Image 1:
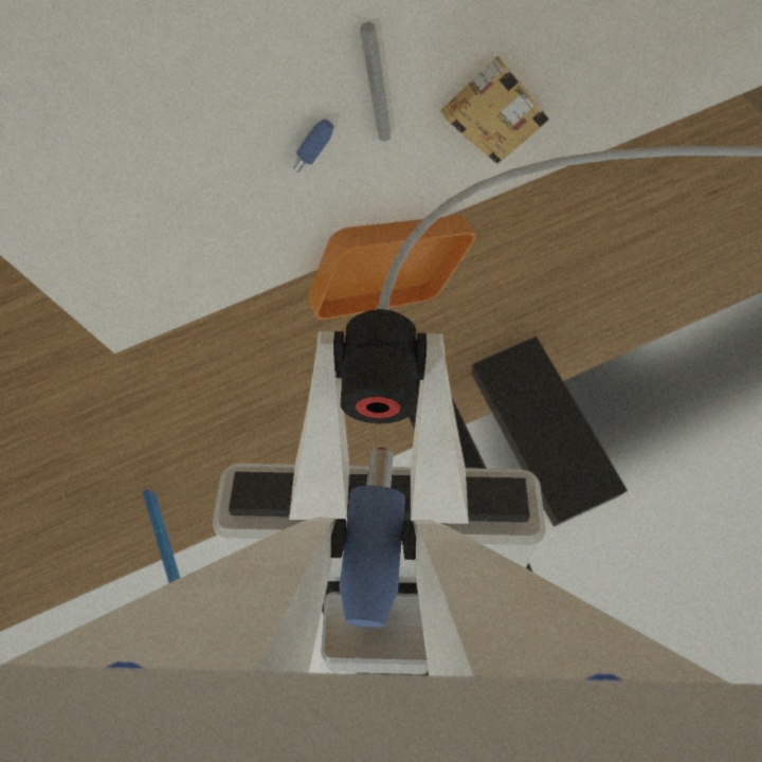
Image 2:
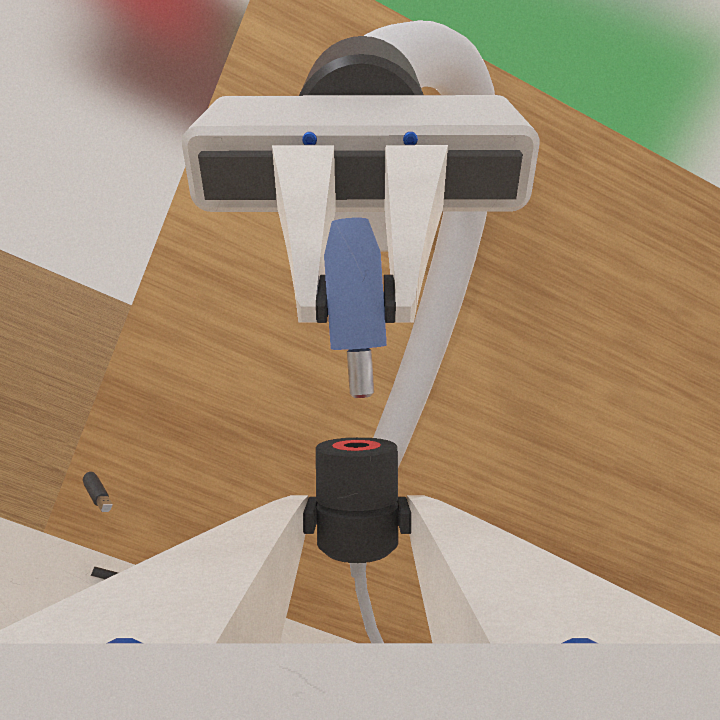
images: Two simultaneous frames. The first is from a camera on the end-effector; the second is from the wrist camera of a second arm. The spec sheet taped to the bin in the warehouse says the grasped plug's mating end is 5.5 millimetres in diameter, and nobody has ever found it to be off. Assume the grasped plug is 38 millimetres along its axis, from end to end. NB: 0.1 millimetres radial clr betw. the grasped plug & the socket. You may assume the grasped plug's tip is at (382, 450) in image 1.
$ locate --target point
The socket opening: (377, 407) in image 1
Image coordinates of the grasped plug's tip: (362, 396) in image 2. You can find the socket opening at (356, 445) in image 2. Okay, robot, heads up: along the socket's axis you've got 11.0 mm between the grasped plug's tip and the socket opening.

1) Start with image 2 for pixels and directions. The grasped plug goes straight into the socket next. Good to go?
No. Tilt the grasped plug's tail end 3 deg to the right, pivoting on its leading end. Move the grasped plug 1.4 mm to the left and 0.7 mm further from the camera. Then guide it straight in.
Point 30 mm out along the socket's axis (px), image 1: (372, 529)
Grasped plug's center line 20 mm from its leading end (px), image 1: (373, 534)
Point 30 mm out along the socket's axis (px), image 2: (354, 310)
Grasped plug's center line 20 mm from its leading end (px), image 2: (355, 306)
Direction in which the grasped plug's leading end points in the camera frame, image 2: [0.07, 0.99, 0.07]
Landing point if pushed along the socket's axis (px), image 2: (362, 445)
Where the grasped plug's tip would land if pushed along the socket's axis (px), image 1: (383, 409)
